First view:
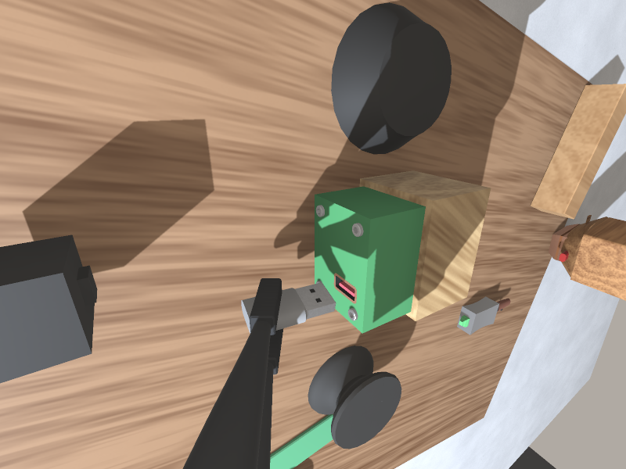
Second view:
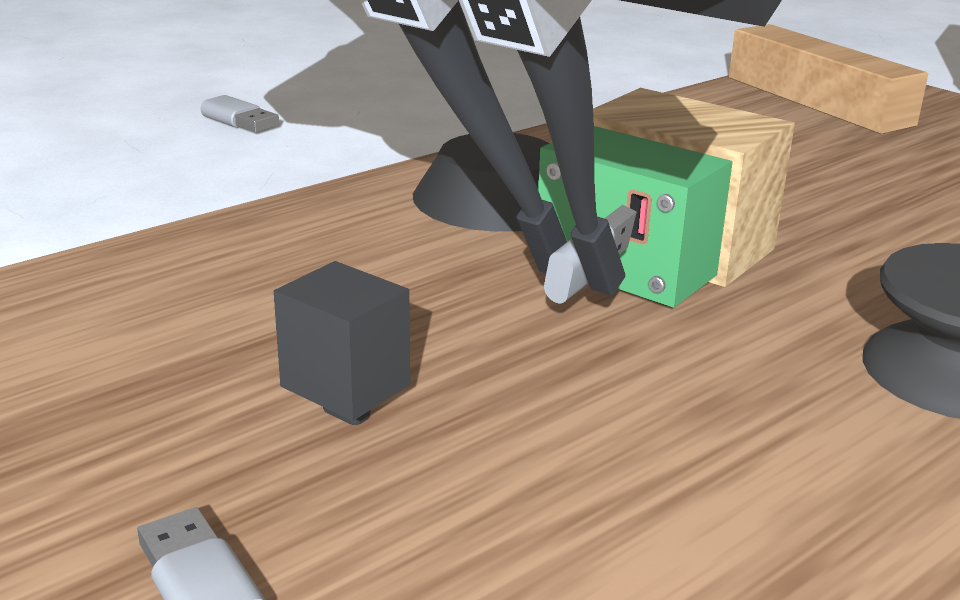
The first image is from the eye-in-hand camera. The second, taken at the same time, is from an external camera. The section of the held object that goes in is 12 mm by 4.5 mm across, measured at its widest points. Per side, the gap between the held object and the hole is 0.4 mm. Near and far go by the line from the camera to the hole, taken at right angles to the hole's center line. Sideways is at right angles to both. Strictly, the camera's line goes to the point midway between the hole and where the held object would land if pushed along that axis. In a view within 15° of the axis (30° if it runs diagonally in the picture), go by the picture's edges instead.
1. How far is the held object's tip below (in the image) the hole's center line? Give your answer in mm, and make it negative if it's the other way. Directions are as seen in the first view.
1
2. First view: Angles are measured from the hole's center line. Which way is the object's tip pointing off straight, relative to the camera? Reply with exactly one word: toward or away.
toward
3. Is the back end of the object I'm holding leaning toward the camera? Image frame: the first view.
No.
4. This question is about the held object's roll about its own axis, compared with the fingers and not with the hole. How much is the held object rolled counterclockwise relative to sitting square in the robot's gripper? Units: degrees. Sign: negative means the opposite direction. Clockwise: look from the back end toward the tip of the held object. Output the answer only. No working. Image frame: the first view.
-11
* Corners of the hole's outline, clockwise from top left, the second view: (631, 192), (648, 197), (644, 241), (627, 236)
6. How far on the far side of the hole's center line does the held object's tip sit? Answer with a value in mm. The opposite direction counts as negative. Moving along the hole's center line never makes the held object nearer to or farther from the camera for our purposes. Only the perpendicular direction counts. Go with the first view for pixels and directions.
0
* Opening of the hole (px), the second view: (637, 217)
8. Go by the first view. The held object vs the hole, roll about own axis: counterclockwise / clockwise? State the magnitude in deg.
11° clockwise
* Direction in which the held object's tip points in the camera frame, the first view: [0.91, -0.16, 0.39]
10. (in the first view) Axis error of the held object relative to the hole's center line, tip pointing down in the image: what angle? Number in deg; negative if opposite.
4
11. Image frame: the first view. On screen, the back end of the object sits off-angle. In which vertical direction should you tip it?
Down
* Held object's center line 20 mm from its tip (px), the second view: (584, 258)
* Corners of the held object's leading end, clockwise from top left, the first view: (322, 281), (336, 302), (334, 311), (320, 290)
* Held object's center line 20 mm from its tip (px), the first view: (278, 309)
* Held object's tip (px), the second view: (625, 226)
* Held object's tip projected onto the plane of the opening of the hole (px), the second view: (640, 216)
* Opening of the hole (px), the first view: (344, 288)
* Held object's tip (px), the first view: (328, 296)
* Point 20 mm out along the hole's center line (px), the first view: (300, 303)
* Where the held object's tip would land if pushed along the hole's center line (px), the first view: (345, 290)
